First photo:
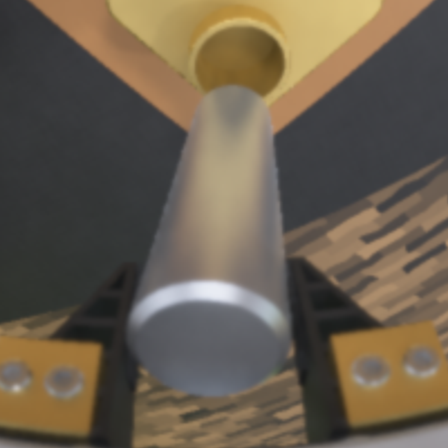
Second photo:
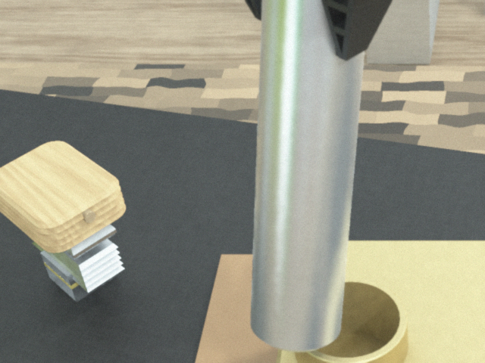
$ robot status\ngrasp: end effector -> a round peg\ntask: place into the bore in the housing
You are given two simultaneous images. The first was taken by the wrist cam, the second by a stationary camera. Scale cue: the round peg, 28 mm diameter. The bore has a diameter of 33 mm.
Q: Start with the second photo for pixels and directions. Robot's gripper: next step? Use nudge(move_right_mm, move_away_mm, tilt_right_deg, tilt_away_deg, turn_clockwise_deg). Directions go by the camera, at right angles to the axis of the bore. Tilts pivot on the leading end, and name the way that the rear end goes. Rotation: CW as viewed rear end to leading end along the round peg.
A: nudge(17.1, 8.7, -10, -14, 0)
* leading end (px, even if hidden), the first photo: (232, 120)
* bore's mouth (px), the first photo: (240, 66)
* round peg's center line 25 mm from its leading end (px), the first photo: (230, 145)
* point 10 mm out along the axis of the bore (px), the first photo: (242, 80)
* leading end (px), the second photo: (295, 329)
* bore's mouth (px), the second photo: (348, 318)
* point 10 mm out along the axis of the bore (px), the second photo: (346, 296)
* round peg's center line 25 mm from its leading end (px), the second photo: (299, 259)
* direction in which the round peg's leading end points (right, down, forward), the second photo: [-0.03, 0.91, 0.41]
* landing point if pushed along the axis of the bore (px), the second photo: (297, 344)
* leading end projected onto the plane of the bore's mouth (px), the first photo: (231, 109)
